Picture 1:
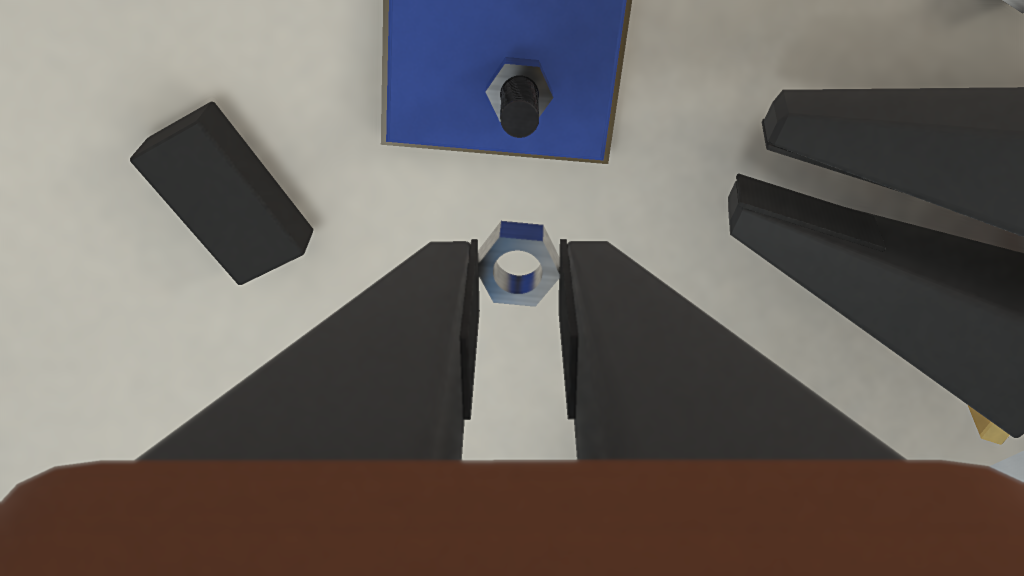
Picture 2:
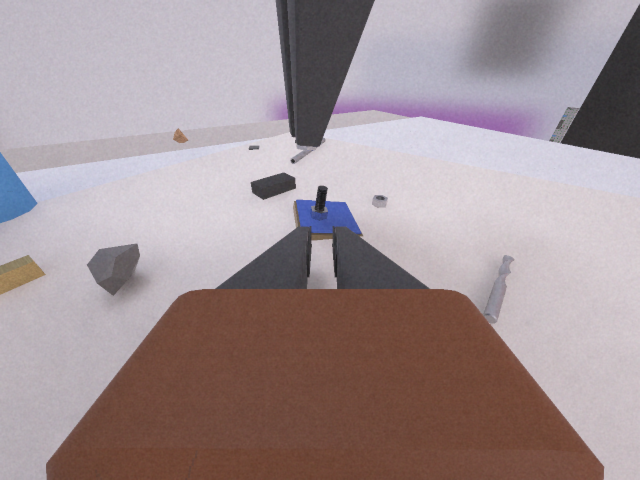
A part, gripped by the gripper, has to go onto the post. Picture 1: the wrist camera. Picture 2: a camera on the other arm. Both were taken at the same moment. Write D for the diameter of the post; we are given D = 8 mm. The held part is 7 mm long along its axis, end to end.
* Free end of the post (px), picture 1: [519, 119]
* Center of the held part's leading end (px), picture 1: [519, 254]
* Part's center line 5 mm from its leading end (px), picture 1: [518, 267]
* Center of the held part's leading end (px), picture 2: [305, 148]
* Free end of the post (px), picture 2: [322, 187]
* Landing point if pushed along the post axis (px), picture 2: [301, 186]
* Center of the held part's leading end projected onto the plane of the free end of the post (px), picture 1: [518, 196]

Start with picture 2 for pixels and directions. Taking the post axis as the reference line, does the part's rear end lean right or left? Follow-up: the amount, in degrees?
Left, 2 deg

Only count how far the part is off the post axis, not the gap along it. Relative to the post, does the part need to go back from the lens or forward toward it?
Back from the lens, 4.3 mm.
